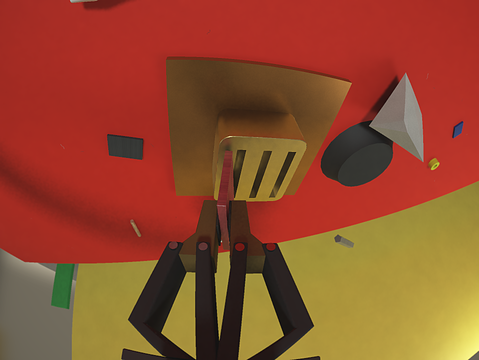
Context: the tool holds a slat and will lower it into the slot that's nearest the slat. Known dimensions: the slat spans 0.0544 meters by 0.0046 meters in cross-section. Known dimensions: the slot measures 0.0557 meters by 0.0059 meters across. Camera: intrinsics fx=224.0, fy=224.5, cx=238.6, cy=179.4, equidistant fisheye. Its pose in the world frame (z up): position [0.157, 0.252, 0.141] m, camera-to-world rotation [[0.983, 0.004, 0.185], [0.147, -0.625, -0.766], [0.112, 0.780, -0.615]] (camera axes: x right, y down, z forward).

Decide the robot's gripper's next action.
Swing the slat's tail end 9.7° right and 4.1° away from the camera, pivoting on its leading end. Twist it 8.5° clockwise, as seen from its tail end. Shift the slat 4.4 mm right and 3.6 mm away from the camera. Then slide it straight in.

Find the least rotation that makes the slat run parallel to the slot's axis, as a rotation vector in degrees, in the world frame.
[2, 10, 0]

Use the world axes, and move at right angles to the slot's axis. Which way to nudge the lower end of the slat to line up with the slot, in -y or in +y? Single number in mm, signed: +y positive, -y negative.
-2.6

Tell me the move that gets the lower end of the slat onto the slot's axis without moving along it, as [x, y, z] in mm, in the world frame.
[5.1, -2.6, 0.0]

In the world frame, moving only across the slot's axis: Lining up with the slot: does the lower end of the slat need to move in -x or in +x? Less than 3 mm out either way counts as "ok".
+x

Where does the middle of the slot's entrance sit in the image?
(236,177)

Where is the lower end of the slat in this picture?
(230,179)

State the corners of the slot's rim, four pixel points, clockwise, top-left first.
(237,149), (246,149), (234,198), (228,198)

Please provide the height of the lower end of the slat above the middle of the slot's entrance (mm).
4.5

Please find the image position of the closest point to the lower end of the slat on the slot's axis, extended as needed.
(236,181)

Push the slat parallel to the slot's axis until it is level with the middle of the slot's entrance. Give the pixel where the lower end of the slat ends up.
(229,174)
